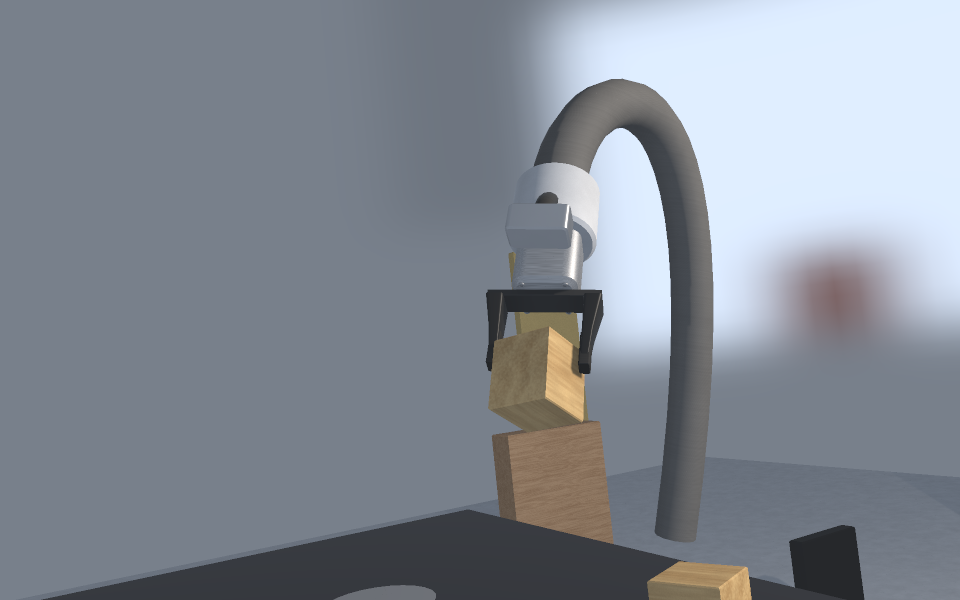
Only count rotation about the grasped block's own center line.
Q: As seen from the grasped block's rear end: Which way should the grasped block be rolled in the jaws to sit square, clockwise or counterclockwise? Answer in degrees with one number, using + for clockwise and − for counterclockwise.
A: -27

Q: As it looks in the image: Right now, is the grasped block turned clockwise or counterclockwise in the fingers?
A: counterclockwise

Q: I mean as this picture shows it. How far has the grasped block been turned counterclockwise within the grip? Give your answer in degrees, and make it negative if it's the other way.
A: 27
